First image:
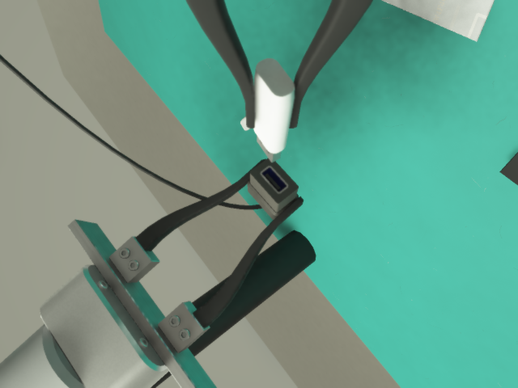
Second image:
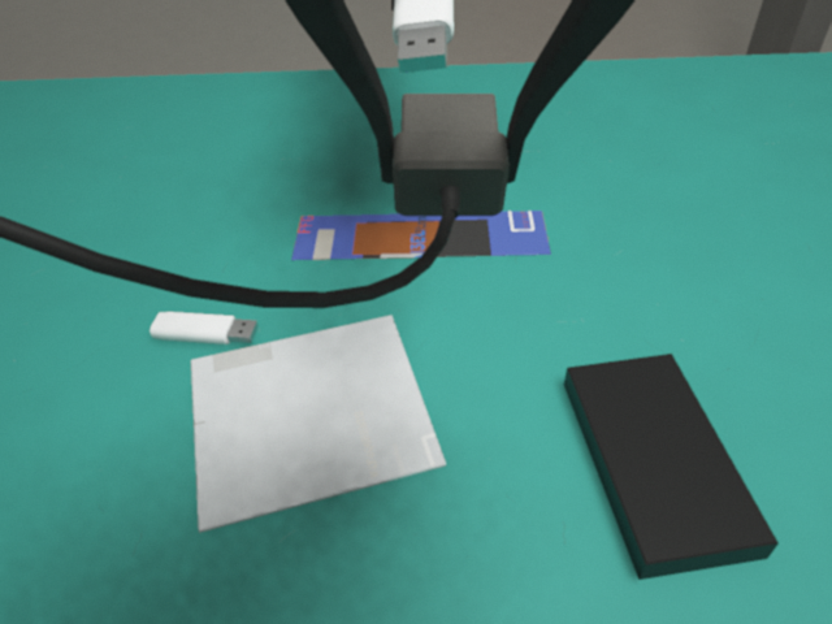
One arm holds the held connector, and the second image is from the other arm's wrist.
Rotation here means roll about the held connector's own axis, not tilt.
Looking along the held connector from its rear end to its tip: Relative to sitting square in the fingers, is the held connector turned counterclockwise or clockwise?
Counterclockwise
